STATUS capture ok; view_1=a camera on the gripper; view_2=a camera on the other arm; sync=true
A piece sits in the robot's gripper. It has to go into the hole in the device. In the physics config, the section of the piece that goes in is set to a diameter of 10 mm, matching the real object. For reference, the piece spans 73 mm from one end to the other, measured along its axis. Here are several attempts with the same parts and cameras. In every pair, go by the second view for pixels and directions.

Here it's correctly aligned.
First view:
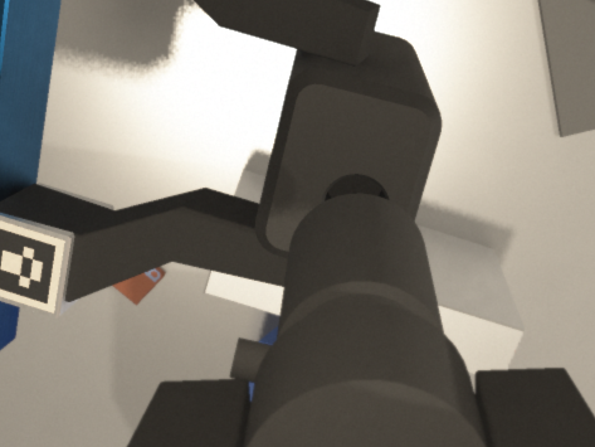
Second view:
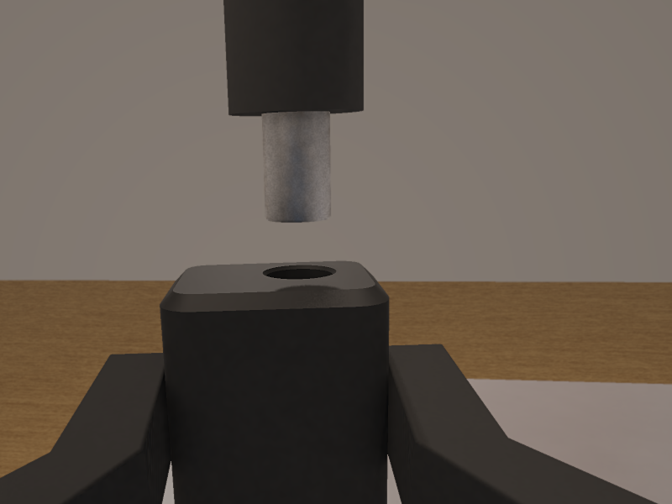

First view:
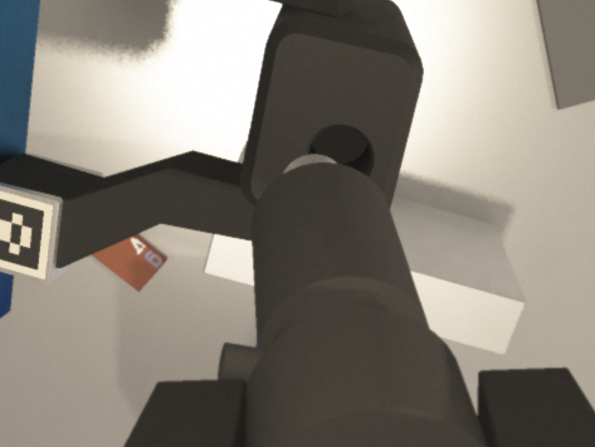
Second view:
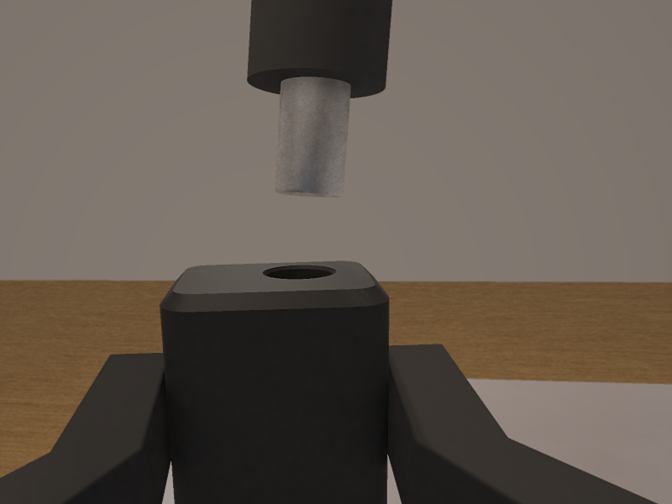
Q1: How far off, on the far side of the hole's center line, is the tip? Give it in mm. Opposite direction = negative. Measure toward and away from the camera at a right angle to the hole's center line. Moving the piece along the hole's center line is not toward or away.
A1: -3.7
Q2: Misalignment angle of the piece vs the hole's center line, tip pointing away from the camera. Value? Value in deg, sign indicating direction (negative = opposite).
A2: -7.5
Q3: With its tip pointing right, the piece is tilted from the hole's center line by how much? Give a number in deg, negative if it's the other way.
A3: -5.0
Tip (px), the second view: [308, 194]
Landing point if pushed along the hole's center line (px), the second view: [310, 276]

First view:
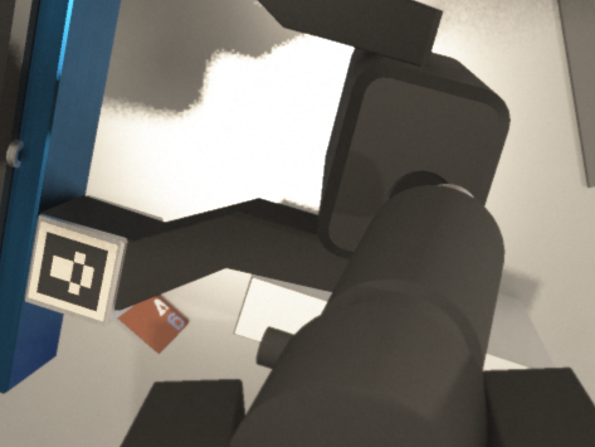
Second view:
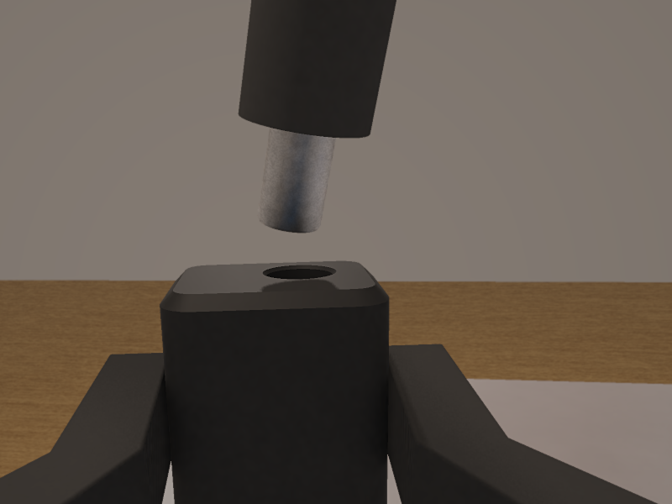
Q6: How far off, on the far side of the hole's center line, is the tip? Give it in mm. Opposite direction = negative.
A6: +3.4
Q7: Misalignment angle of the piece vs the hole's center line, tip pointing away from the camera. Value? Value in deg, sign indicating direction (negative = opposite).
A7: +10.0
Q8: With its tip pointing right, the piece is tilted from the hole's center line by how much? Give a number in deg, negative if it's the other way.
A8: -10.0
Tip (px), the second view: [288, 222]
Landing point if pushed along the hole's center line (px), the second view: [289, 268]
